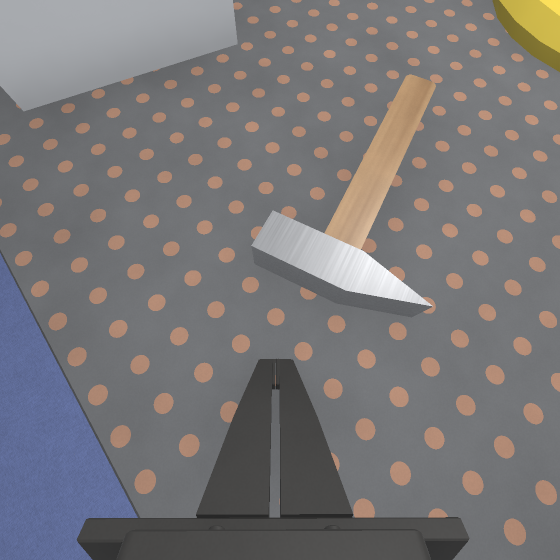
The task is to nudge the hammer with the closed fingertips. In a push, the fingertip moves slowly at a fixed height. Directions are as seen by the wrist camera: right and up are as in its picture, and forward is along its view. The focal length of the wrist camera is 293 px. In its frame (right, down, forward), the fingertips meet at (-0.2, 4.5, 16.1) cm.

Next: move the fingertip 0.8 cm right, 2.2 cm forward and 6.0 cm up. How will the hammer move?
It slides, and turns clockwise by about 20° (seen from above).
